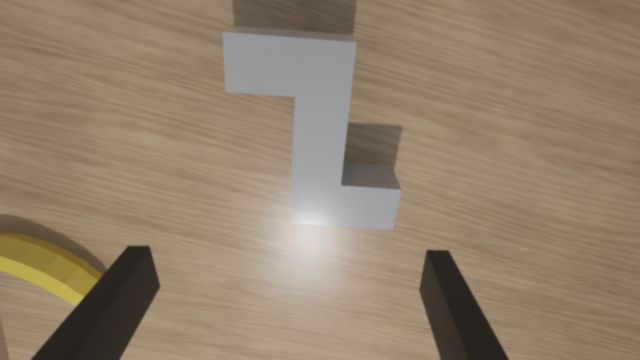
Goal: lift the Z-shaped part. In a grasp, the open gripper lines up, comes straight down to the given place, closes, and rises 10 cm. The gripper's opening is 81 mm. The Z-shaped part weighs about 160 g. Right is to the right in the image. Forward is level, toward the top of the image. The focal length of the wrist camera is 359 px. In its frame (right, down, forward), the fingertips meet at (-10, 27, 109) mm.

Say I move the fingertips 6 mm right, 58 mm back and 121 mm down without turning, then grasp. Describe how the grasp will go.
A finger hits the Z-shaped part on the way in.

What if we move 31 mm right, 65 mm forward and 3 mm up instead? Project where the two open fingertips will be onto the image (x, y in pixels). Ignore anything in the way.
(231, 42) and (616, 46)

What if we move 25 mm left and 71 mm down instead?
(165, 166) and (334, 168)

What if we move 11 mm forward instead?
(147, 237) and (427, 242)
